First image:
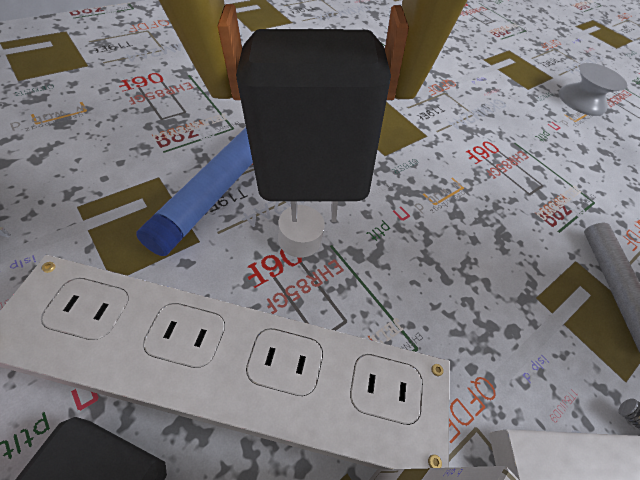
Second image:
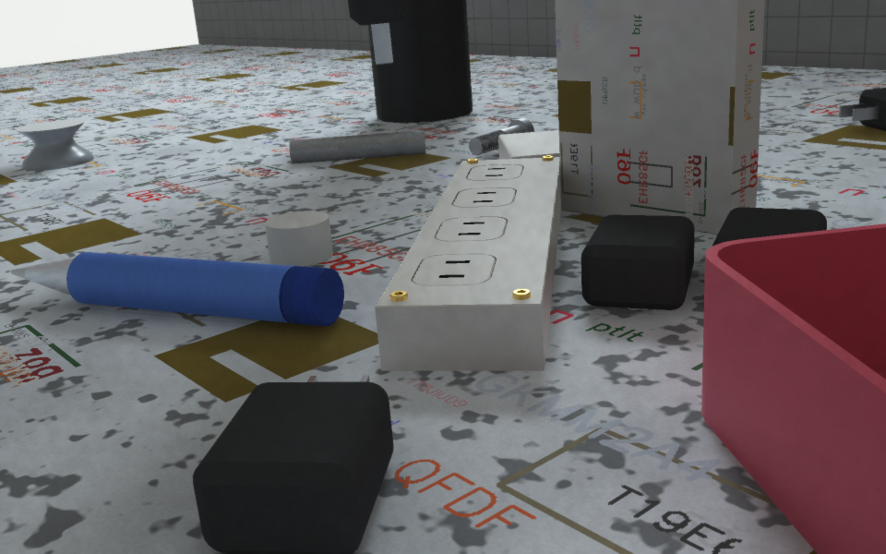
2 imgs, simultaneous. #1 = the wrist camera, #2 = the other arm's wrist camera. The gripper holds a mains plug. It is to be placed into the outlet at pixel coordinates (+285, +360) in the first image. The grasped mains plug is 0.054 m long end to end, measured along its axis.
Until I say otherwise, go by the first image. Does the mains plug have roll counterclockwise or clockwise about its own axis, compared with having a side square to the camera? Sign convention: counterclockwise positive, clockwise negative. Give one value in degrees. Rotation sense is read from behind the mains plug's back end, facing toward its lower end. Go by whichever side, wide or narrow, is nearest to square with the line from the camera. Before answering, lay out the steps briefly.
Across its lower end, its midline runs from [292, 215] to [335, 215]
Square to the camera, that would run from [292, 215] to [335, 215]
So it's rolled about 0°
=> 0
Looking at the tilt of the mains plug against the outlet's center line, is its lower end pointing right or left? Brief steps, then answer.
Lower end at [314, 215]
50 mm back along its center line: [313, 65]
If it were straight, that would be at [341, 70]
The difference has a component of 27.9 px left
At about 4.74 px/mm, that's 27.9 / 4.74 = 5.9 mm
Its back end leans asin(5.9 / 50) = 7° that way, so its lower end points right
=> Right
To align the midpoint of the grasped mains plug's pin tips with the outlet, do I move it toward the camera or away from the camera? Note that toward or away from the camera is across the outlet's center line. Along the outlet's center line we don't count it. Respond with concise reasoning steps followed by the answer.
The first image: lower end at [314, 215], outlet at [285, 360]
The second image: lower end at [383, 59], outlet at [484, 197]
Let g be the gap along the axis, d the offset away from the first image's camera, and s the offset to the right in the first image
s ≈ 0.9 mm
In the first image it looks 45.9 mm out along the axis: 0.25 g + 0.97 d - 0.01 s = 45.9
In the second image it looks 51.6 mm out along the axis: 0.97 g + 0.01 d + 0.24 s = 51.6
Solving: g = 52.6 mm, d = 33.8 mm
=> Toward
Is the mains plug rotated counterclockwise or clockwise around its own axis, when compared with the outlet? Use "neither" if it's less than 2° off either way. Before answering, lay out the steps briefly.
Across its lower end, its midline runs from [292, 215] to [335, 215]
Matched to the outlet, that would run from [293, 211] to [335, 219]
So it's rolled about 13° counterclockwise
=> Counterclockwise
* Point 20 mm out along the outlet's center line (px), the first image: [288, 345]
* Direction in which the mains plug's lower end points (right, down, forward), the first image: [-0.01, 0.58, 0.82]
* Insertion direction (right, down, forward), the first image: [-0.13, 0.55, 0.82]
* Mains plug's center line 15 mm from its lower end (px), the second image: [379, 17]
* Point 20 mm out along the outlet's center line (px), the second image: [481, 144]
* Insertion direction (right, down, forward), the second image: [0.07, 0.94, 0.33]
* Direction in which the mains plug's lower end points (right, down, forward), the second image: [0.09, 0.90, 0.43]
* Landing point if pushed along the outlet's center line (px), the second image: [396, 201]
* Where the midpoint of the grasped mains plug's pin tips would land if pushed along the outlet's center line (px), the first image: [301, 286]
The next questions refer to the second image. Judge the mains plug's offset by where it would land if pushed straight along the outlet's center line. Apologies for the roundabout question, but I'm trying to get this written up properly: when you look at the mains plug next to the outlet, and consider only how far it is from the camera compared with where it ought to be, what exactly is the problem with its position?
It's too far from the camera
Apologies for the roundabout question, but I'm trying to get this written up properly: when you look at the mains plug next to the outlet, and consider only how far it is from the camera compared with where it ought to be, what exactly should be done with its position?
Move it closer to the camera
